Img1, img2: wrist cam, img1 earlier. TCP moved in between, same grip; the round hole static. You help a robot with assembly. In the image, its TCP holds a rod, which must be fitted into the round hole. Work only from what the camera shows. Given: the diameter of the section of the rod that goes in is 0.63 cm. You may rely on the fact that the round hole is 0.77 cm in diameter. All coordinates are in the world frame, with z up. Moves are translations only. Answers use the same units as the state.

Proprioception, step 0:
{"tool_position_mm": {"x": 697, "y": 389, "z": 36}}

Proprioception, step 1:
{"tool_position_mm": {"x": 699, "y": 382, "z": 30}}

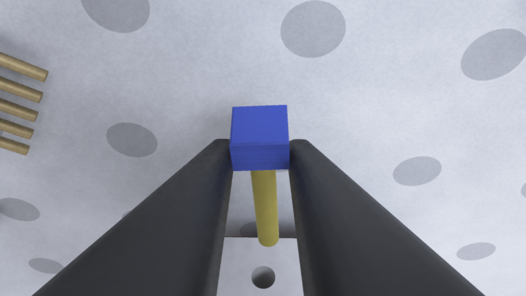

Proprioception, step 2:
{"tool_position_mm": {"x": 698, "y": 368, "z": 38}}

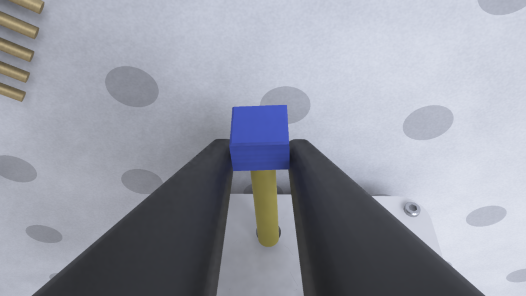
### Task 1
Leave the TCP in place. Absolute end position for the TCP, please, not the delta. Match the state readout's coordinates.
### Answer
{"x": 698, "y": 368, "z": 38}
